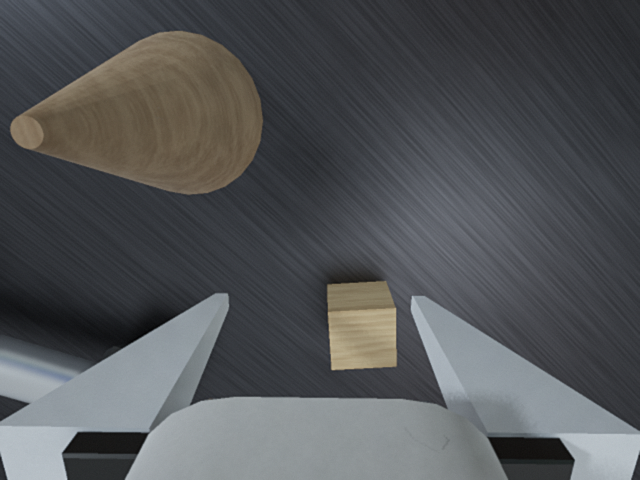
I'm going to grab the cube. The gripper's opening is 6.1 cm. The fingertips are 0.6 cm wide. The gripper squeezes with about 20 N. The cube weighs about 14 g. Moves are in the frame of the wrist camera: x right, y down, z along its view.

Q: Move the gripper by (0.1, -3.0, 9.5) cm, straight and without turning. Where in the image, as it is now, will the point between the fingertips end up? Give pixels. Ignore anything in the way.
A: (320, 222)

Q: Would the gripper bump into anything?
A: Yes

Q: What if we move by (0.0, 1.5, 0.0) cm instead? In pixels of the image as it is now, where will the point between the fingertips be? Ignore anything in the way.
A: (319, 345)

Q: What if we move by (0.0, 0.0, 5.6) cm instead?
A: (319, 284)
